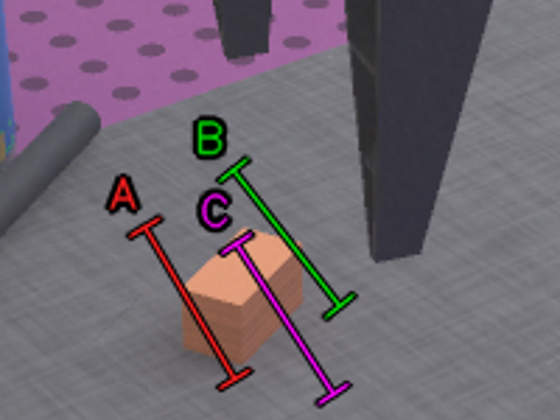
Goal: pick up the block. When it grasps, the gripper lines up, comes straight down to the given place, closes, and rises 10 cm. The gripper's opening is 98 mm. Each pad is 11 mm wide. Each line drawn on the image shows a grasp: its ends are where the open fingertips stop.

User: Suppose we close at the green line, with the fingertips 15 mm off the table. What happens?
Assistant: A finger catches its edge, and pushes it aside.
